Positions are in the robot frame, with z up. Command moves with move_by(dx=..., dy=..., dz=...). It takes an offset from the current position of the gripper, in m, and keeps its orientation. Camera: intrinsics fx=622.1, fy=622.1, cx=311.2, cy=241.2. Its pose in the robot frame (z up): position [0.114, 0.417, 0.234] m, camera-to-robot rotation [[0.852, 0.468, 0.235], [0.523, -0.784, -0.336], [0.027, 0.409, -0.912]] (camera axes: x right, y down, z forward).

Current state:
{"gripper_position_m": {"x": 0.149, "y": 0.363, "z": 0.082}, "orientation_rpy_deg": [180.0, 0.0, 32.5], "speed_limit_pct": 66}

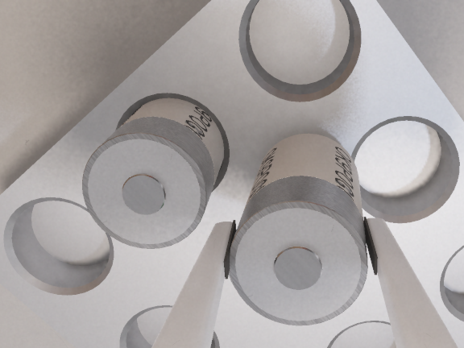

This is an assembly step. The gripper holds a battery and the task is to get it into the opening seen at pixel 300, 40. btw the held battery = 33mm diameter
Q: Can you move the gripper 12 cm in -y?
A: move_by(dx=0.000, dy=-0.120, dz=0.000)
